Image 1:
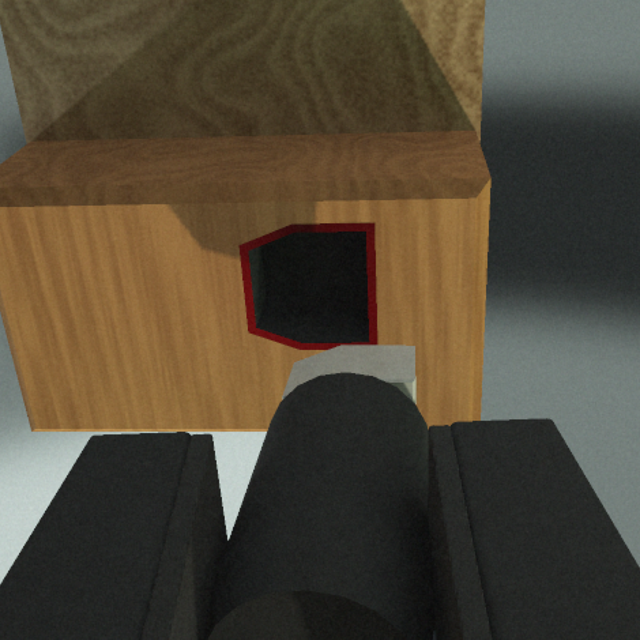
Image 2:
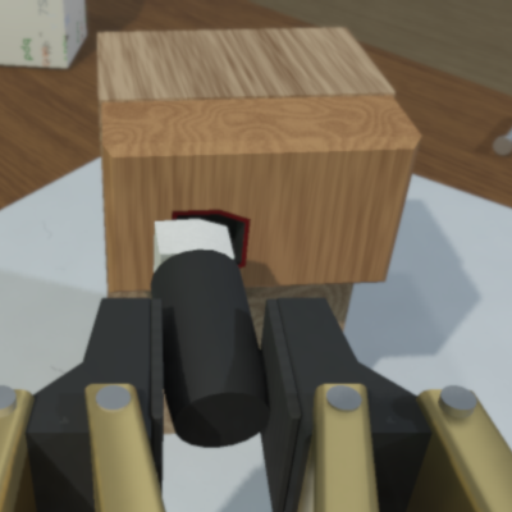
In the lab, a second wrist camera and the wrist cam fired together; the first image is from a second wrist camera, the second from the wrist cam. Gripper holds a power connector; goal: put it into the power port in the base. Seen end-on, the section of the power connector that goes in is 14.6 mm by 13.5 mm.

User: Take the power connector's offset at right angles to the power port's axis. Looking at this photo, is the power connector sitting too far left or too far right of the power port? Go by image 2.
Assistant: It's sitting too far left.
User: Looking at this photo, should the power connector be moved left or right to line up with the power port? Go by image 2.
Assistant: It should be moved right.
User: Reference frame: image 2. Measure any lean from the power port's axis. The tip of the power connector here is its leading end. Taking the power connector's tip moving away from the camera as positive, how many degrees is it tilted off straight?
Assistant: -8°
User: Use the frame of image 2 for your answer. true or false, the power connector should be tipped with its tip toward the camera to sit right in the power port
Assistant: false
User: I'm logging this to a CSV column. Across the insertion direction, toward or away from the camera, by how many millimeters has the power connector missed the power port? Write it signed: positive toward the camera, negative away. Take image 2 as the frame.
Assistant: 9
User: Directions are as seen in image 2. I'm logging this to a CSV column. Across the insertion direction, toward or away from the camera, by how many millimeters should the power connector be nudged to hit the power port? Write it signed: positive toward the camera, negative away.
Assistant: -9
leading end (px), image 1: (355,403)
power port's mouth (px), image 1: (309,289)
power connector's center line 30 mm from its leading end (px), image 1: (326,584)
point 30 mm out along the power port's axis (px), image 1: (279,443)
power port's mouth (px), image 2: (209,244)
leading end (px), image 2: (189,247)
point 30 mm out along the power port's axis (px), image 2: (230,339)
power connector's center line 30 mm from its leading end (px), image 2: (212,371)
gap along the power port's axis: 12 mm
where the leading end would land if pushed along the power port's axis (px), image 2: (183,212)
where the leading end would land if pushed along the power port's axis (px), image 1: (359,345)
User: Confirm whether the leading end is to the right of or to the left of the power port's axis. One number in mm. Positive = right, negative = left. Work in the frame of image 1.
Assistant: +7
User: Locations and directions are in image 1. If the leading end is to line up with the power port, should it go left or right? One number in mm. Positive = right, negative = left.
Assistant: -7
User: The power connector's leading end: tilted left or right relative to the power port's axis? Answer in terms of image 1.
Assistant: right
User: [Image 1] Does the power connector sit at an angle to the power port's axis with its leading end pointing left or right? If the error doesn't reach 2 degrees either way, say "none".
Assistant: right
